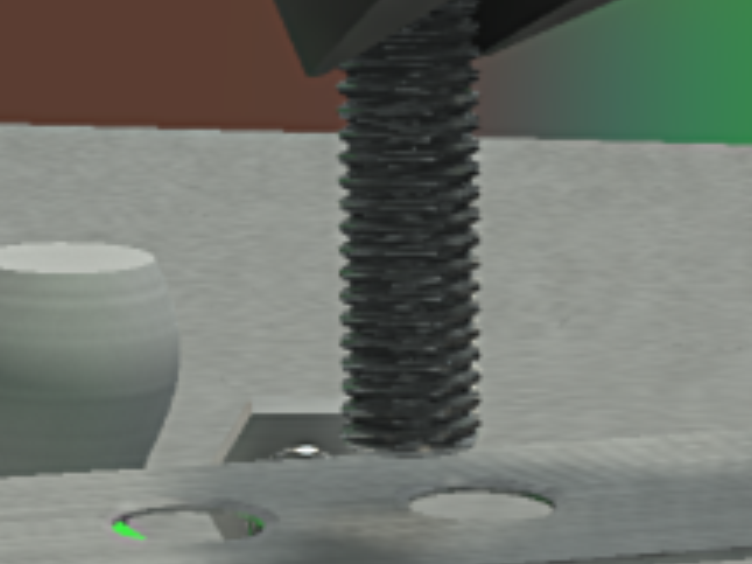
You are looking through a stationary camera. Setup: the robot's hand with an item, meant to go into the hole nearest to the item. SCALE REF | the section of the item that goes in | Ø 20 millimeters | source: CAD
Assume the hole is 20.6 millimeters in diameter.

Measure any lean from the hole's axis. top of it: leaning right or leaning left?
left
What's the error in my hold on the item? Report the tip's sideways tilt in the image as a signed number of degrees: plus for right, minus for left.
2°
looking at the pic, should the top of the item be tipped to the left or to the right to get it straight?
right
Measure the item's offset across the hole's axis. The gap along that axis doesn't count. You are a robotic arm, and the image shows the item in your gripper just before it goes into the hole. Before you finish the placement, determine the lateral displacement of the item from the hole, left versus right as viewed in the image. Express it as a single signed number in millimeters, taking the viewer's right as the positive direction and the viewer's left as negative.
-9.8 mm
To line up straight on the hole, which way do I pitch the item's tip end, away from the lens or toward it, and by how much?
Toward the lens, 2°
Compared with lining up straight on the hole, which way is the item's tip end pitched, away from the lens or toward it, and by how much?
Away from the lens, 2°
